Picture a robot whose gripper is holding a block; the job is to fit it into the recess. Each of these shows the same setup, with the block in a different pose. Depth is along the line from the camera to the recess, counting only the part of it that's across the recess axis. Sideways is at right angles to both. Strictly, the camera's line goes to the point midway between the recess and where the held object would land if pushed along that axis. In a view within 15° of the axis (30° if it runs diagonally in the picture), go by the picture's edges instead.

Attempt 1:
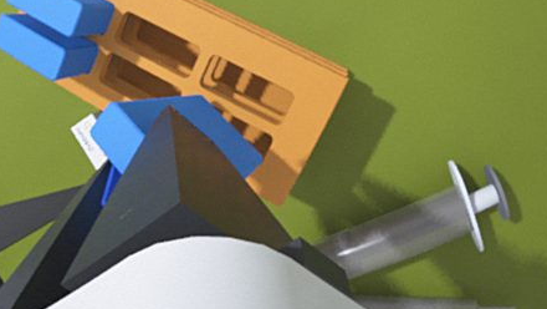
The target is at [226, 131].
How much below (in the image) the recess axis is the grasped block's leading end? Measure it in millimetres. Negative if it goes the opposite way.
0
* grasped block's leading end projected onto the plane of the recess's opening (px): [226, 131]

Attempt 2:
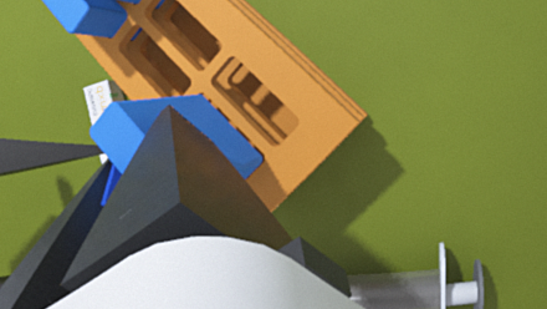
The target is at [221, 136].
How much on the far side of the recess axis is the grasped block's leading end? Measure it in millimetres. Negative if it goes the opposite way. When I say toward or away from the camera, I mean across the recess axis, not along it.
0
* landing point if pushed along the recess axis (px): [222, 137]

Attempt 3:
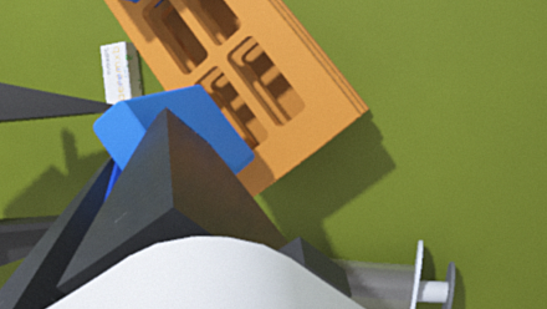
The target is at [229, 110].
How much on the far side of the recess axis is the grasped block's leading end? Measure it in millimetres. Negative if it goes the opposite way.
3
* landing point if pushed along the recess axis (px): [226, 126]

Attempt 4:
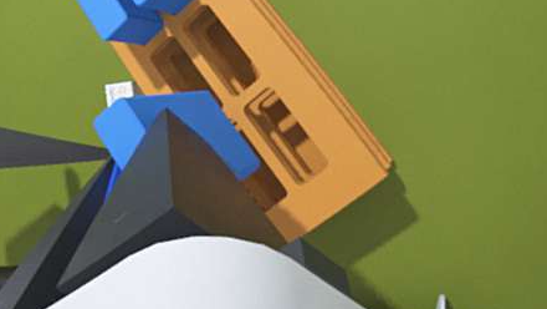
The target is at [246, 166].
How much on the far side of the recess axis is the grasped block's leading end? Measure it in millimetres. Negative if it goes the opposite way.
5
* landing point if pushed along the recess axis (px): [222, 136]

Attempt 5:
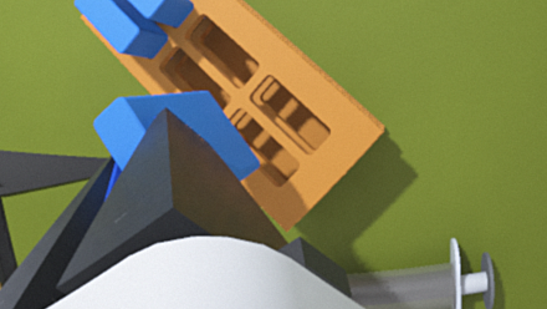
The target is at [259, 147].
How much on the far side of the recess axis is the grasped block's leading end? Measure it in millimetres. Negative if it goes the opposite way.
6
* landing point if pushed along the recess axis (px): [241, 132]

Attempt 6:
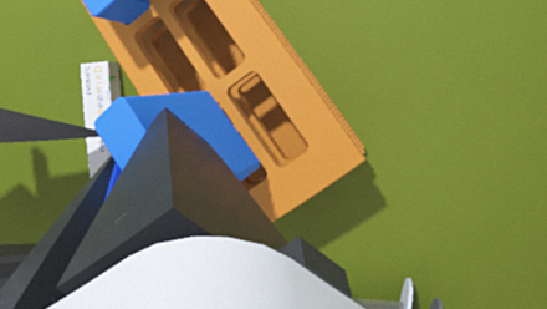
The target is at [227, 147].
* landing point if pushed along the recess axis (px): [222, 136]

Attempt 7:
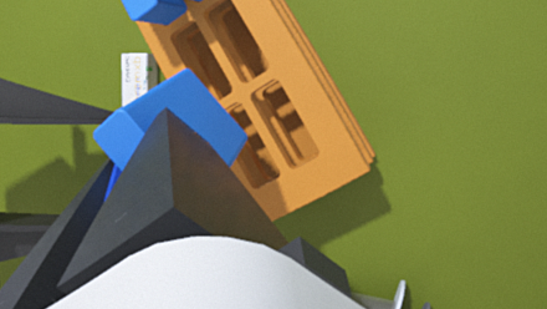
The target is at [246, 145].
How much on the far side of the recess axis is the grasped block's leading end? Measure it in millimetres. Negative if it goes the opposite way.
2
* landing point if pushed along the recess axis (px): [227, 107]

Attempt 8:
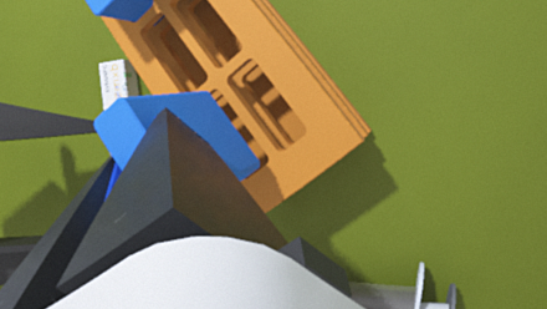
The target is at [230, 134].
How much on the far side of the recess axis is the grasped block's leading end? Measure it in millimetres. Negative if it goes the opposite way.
0
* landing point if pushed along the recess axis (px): [230, 134]
